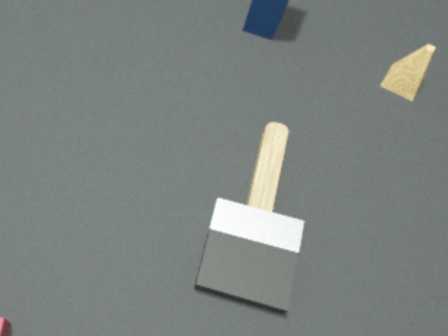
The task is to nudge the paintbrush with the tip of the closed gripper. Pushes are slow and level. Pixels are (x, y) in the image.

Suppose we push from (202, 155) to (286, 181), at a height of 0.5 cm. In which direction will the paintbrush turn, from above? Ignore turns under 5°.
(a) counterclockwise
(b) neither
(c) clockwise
c
